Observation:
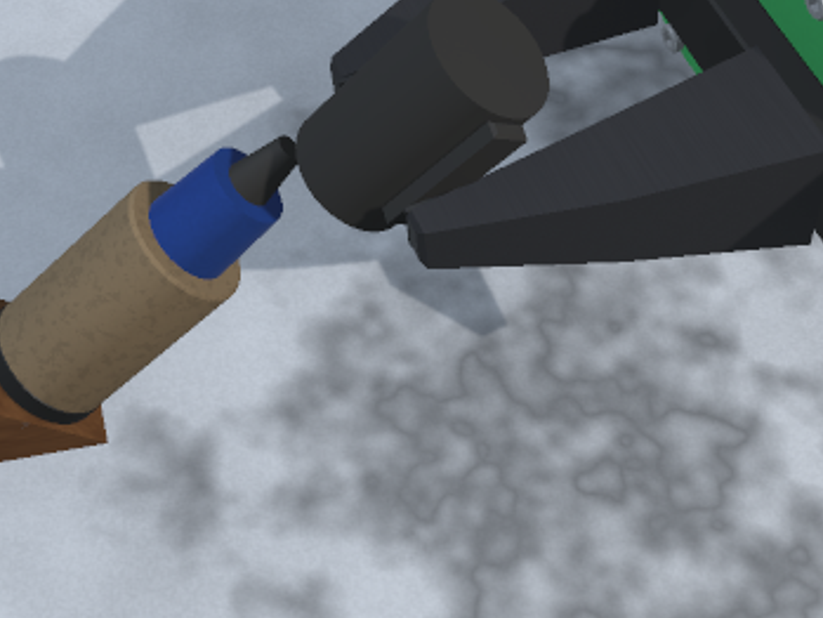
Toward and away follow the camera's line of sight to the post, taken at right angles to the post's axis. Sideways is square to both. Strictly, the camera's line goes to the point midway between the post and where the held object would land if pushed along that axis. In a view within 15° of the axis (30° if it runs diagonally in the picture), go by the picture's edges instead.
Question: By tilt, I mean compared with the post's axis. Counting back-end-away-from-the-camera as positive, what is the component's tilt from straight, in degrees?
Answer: -15.0 degrees

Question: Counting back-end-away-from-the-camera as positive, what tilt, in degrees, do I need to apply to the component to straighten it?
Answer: 15.0 degrees

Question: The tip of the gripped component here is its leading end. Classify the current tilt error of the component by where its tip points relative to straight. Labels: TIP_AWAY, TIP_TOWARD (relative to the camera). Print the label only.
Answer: TIP_AWAY

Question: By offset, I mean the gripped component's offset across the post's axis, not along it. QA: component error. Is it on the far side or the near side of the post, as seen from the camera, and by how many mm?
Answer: Far side, 2 mm

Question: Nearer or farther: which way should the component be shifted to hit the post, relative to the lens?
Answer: Nearer

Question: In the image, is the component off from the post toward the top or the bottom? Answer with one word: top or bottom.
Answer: bottom

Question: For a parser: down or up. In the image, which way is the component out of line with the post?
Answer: down
